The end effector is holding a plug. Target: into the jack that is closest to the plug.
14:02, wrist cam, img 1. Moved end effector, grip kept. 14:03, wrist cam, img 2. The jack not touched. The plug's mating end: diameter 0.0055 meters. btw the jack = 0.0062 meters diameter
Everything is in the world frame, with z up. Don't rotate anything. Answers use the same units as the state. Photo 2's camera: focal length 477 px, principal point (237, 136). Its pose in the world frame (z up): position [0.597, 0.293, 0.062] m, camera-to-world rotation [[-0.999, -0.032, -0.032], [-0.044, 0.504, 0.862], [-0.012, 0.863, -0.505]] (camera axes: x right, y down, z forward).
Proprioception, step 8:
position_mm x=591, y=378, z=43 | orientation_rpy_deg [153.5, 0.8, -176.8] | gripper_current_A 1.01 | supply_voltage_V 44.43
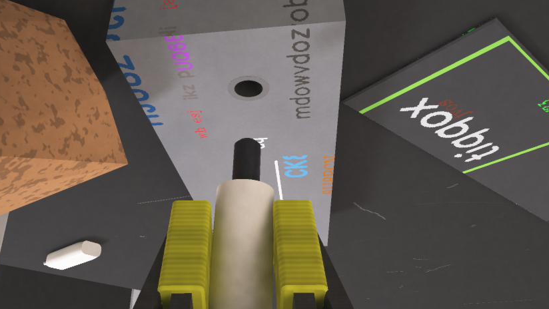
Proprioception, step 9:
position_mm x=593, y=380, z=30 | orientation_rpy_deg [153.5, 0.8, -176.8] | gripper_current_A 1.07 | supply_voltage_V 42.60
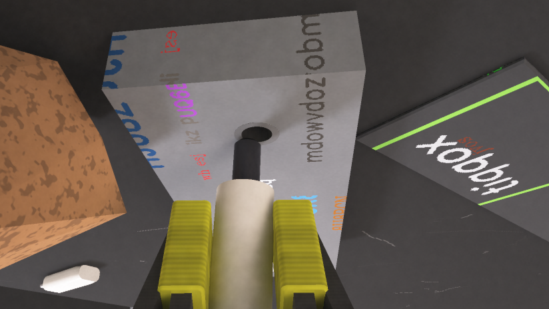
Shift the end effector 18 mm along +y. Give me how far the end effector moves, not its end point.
x=0, y=18, z=0
